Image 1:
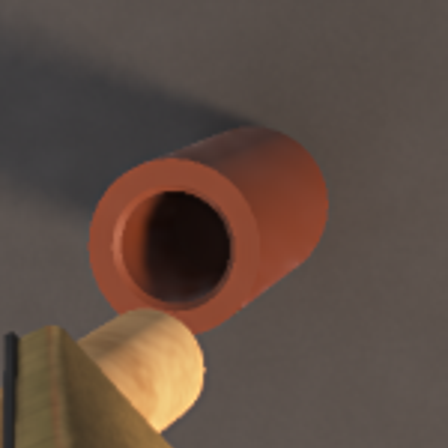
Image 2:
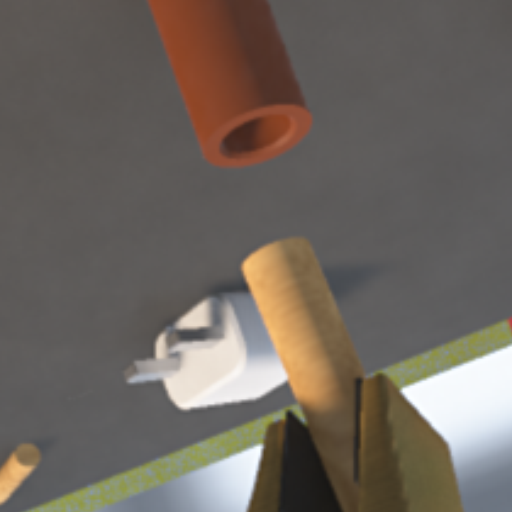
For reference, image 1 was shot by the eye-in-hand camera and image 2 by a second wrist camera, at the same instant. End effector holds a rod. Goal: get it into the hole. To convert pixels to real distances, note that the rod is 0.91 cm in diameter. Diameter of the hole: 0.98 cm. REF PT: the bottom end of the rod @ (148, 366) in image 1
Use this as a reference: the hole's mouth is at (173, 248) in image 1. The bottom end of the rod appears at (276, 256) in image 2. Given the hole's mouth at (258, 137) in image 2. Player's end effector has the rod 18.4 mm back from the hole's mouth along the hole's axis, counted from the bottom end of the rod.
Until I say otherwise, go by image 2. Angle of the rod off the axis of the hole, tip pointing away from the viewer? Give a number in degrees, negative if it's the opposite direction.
2
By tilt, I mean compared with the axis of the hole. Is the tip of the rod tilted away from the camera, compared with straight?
Yes
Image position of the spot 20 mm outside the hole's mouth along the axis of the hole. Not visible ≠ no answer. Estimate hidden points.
(308, 273)
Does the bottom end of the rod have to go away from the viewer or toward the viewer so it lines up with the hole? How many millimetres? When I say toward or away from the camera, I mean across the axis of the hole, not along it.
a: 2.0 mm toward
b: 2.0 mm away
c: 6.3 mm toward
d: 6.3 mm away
d
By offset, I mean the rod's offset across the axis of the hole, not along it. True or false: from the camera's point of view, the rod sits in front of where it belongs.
True
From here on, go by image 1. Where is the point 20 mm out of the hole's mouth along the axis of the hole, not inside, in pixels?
(102, 288)
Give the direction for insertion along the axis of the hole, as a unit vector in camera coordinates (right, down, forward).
[0.34, -0.28, 0.90]
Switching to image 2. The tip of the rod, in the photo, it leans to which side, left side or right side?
left
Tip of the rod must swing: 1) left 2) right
2
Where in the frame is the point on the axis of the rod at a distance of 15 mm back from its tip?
(321, 363)
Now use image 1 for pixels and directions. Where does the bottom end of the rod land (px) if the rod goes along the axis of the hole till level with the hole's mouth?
(208, 321)
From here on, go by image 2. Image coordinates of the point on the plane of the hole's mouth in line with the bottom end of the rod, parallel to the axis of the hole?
(228, 124)
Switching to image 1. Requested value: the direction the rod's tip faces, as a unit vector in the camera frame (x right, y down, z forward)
[0.38, -0.30, 0.87]
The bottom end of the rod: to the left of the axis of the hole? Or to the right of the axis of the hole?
right
